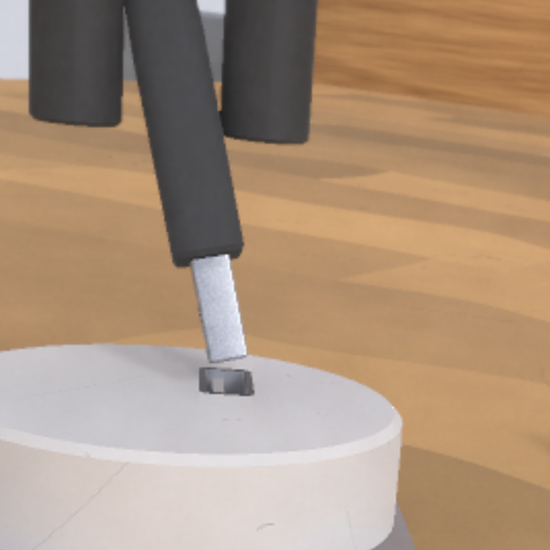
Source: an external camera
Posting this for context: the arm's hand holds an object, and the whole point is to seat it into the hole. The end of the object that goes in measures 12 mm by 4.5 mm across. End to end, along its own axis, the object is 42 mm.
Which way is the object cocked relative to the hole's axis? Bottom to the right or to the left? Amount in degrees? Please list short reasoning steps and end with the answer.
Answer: Bottom at (228, 360)
30 mm back along its center line: (178, 102)
If it were straight, that would be at (240, 97)
The difference has a component of 63.3 px to the left
At about 8.83 px/mm, that's 63.3 / 8.83 = 7.2 mm
Its rear end leans asin(7.2 / 30) = 14° that way, so its bottom points to the right
So: right, 14°
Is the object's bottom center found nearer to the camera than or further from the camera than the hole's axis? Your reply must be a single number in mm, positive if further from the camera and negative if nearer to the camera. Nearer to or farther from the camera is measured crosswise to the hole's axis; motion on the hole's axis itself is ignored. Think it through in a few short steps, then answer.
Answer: Bottom at (228, 360), hole at (226, 381)
Gap along the axis ≈ 3.2 mm
Pushed straight in, it lands at (226, 386)
Its miss has a component of 4.9 px nearer to the camera
Scale that way ≈ 1.86 px/mm
Offset = 4.9 / 1.86 = 2.6 mm
So: -2.6
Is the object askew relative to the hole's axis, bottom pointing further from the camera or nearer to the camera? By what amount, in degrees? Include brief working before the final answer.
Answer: If it were straight, the object would be seen about 78° from end-on
It's seen about 91° from end-on
Its rear end leans 91 - 78 = 13° further from the camera, so its bottom points nearer to the camera
So: nearer, 13°
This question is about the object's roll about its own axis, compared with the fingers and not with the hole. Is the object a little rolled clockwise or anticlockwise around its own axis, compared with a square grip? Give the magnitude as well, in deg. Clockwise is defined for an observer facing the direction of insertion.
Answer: clockwise, 2°
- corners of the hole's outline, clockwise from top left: (205, 368), (244, 371), (247, 394), (206, 391)
